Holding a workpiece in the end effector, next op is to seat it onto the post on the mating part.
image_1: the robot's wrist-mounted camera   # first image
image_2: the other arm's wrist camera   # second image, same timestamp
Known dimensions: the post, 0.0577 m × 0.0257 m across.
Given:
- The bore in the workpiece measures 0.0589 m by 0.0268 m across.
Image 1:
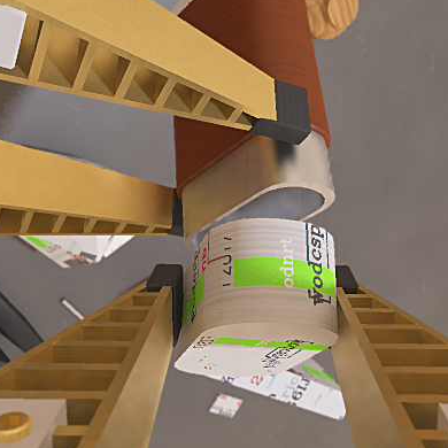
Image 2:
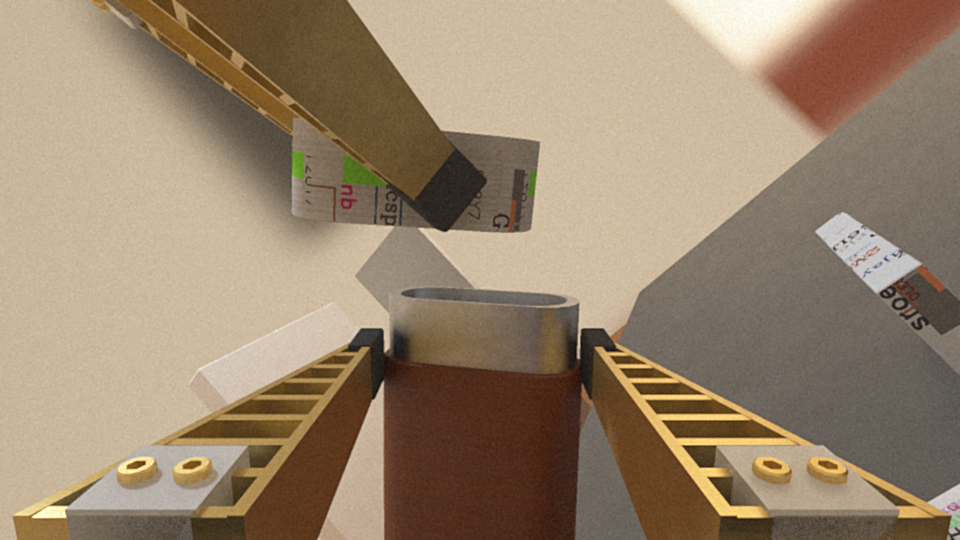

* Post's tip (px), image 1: (255, 222)
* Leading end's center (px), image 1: (249, 265)
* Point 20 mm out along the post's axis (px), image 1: (262, 282)
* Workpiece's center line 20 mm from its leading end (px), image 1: (248, 340)
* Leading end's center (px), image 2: (415, 220)
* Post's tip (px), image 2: (482, 295)
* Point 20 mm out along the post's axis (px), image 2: (484, 229)
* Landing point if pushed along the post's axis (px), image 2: (414, 302)
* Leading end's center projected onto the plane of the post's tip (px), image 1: (241, 189)

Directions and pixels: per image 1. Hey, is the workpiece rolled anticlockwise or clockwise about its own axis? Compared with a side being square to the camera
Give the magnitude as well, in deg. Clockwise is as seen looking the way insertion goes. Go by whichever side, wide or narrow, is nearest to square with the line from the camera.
Clockwise, 15 deg

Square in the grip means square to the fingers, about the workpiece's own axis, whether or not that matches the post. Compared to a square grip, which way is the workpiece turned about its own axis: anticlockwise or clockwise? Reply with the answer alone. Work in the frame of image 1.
Clockwise

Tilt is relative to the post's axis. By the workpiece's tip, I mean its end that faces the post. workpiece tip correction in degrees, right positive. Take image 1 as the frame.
-6

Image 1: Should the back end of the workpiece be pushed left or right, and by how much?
Right, 6°

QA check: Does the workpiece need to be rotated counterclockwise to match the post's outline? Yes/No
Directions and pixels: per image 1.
No

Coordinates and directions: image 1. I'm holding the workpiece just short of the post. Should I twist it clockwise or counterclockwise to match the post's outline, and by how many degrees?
Clockwise, 25 degrees.

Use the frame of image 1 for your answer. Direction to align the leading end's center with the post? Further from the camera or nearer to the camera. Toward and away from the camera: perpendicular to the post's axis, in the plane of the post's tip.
Further

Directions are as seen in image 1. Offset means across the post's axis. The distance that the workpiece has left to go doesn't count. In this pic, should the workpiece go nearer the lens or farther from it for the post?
Farther

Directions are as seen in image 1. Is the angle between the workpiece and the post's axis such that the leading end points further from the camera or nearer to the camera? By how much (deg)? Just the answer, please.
Nearer, 1 deg
